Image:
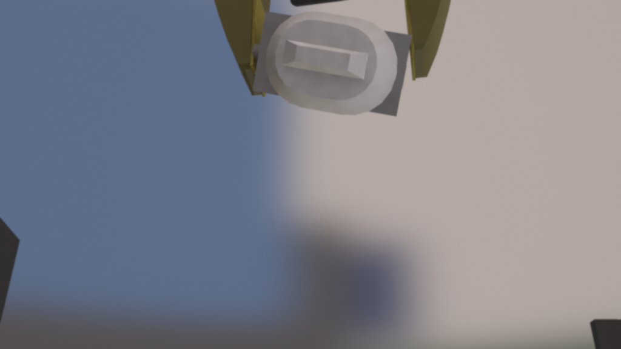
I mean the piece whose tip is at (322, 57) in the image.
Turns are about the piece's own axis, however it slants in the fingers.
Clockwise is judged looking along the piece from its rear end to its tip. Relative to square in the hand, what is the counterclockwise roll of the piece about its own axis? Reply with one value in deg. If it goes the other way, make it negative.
16
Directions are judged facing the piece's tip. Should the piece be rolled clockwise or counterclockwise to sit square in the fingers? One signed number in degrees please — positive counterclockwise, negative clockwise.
16
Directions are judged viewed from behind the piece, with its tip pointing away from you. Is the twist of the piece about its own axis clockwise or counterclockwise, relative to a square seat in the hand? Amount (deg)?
Counterclockwise, 16°
